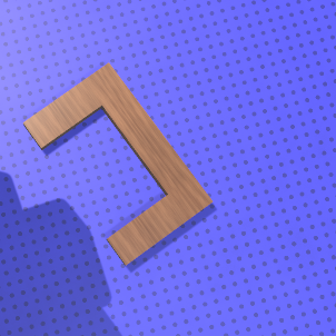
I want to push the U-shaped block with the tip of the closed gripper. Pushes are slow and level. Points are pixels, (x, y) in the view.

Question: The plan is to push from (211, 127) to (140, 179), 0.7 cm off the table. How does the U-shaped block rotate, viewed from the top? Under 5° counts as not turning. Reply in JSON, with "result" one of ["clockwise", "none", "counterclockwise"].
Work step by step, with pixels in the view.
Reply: In the view, it goes mostly left.
The center of mass is at (127, 155).
The push's line passes below the center of mass.
Pushing left, below the center of mass, turns it clockwise.
Answer: {"result": "clockwise"}
